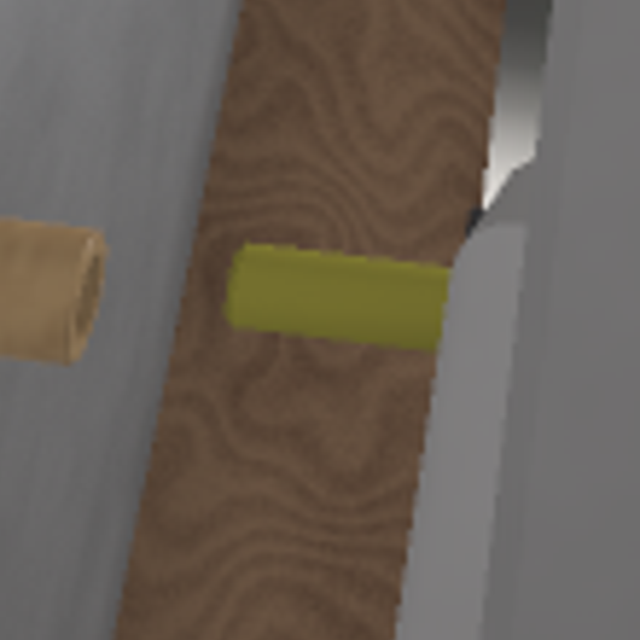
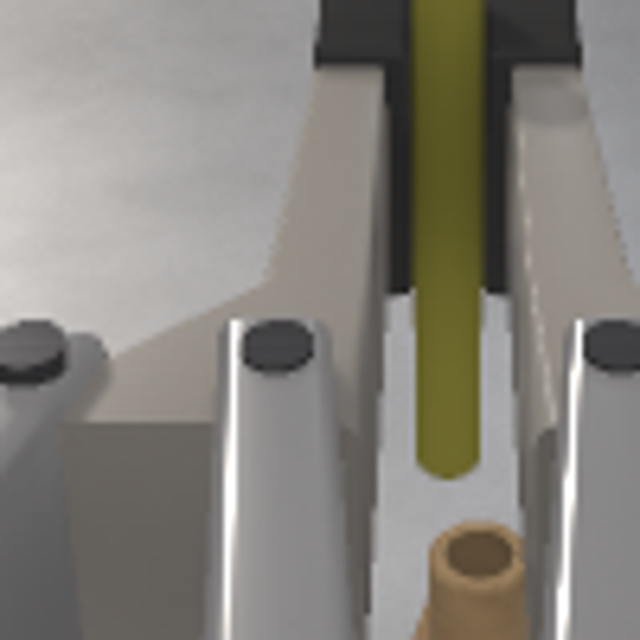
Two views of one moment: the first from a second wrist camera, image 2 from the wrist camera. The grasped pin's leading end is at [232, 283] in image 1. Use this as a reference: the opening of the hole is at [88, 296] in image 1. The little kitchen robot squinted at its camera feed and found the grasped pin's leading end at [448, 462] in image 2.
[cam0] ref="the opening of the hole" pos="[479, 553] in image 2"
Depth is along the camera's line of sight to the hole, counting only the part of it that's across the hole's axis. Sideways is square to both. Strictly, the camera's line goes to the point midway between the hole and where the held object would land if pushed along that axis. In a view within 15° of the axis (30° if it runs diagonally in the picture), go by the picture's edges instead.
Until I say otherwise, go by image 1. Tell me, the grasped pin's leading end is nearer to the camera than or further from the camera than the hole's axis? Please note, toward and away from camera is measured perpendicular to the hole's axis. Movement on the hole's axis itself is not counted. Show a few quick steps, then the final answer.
Image 1: tip at [232, 283], hole at [88, 296]
Image 2: tip at [448, 462], hole at [479, 553]
Let g be the gap along the axis, d the offset away from image 1's camera, and s the offset downward in image 1
s ≈ -2.3 mm
In image 1 it looks 11.2 mm out along the axis: 0.98 g + 0.21 d = 11.2
In image 2 it looks 8.1 mm out along the axis: 0.75 g + 0.6 d - 0.27 s = 8.1
Solving: g = 12.0 mm, d = -2.5 mm
=> nearer
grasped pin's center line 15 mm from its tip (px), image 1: [411, 305]
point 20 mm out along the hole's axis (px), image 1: [325, 326]
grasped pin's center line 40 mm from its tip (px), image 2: [448, 89]
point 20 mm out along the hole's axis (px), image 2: [480, 384]
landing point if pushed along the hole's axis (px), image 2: [448, 562]
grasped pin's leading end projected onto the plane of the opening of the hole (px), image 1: [89, 265]
